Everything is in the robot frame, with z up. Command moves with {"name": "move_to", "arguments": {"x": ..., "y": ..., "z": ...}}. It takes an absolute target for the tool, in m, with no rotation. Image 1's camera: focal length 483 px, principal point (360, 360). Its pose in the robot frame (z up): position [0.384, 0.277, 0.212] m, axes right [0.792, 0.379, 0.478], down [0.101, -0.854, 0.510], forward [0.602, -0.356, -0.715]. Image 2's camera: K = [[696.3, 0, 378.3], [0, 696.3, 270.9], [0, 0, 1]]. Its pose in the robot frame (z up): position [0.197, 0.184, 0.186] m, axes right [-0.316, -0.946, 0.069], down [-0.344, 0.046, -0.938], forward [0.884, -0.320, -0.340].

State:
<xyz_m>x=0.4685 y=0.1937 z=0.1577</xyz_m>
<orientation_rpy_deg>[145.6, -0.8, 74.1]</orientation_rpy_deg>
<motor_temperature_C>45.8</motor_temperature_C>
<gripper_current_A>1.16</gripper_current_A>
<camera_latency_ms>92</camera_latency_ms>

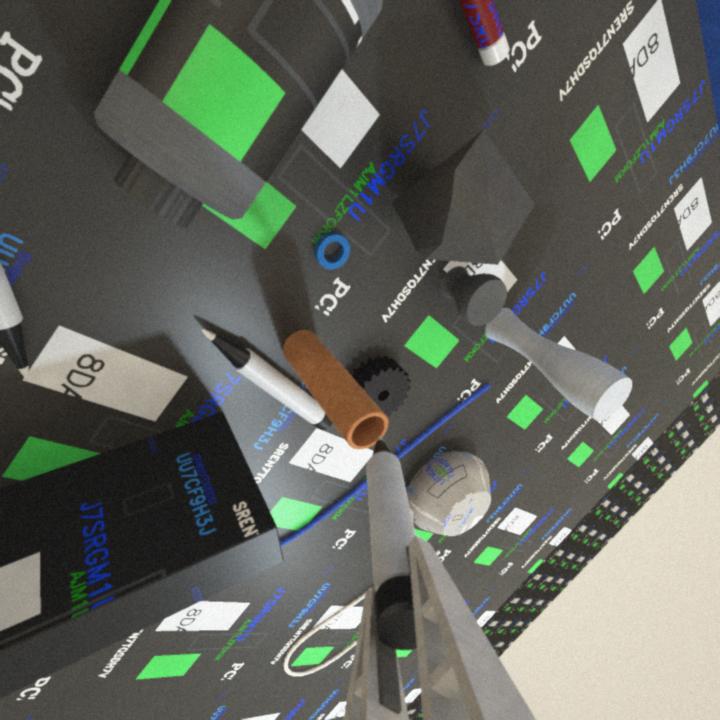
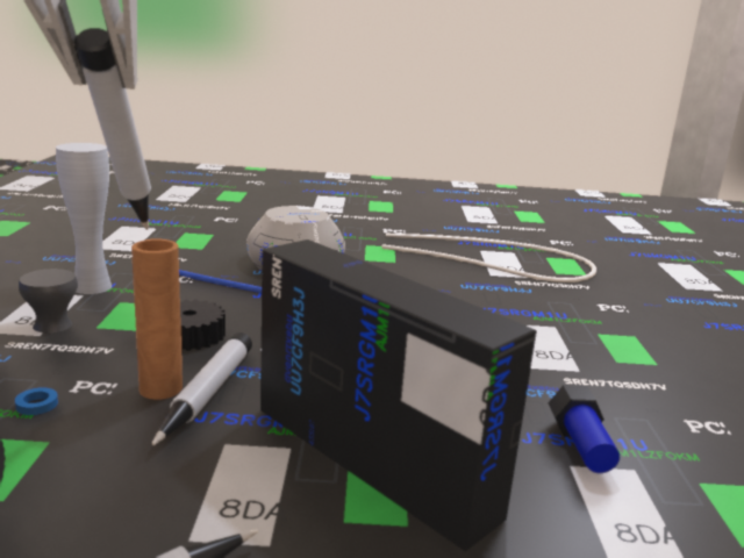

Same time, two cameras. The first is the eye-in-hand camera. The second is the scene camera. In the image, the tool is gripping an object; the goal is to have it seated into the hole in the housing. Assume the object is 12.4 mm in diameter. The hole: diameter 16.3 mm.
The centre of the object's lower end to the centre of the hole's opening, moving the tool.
{"name": "move_to", "arguments": {"x": 0.4694, "y": 0.1905, "z": 0.1496}}
